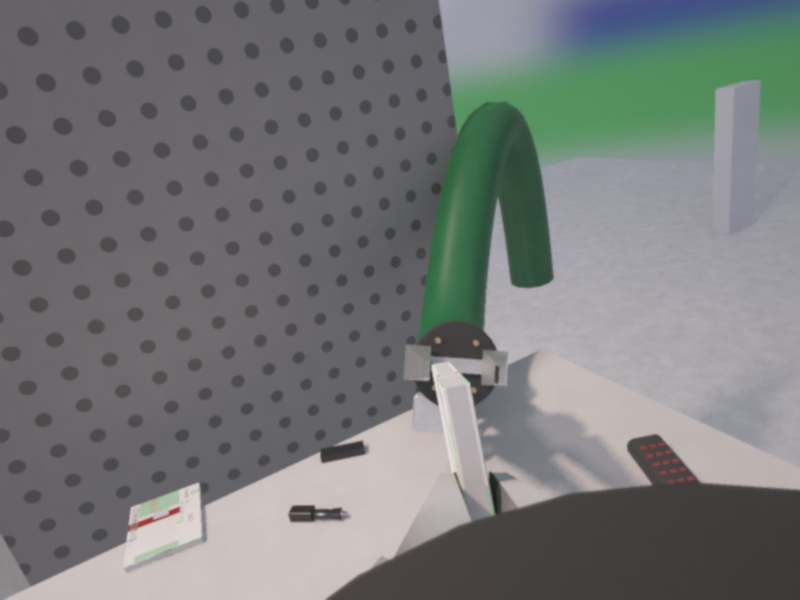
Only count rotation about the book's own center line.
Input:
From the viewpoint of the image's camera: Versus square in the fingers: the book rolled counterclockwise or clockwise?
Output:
counterclockwise

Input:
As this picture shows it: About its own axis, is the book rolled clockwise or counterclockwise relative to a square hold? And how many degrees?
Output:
counterclockwise, 9°
